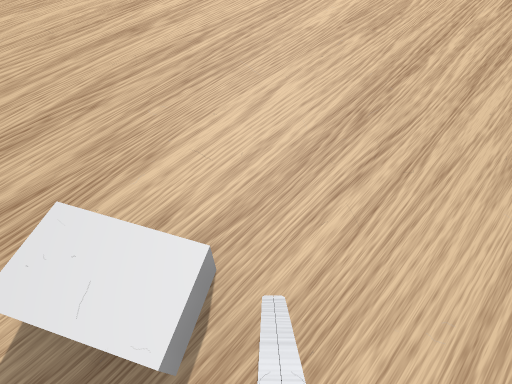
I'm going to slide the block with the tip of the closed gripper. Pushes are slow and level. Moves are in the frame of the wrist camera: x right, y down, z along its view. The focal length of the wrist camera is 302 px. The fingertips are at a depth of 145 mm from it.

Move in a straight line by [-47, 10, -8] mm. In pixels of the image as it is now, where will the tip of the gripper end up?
[170, 328]

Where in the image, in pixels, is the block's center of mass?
[113, 284]

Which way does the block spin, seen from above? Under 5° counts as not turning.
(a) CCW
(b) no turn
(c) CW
c

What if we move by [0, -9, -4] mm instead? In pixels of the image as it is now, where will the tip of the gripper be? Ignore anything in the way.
[273, 285]
